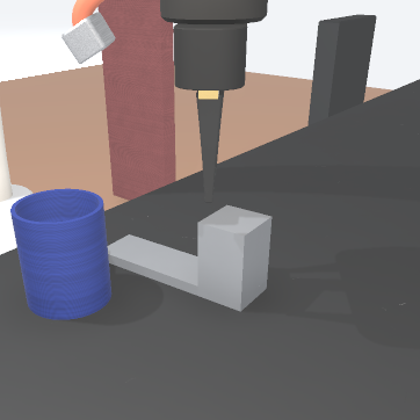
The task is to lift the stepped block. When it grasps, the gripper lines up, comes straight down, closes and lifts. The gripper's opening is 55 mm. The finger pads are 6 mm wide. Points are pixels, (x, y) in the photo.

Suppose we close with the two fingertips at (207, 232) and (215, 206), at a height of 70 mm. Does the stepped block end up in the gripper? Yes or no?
No
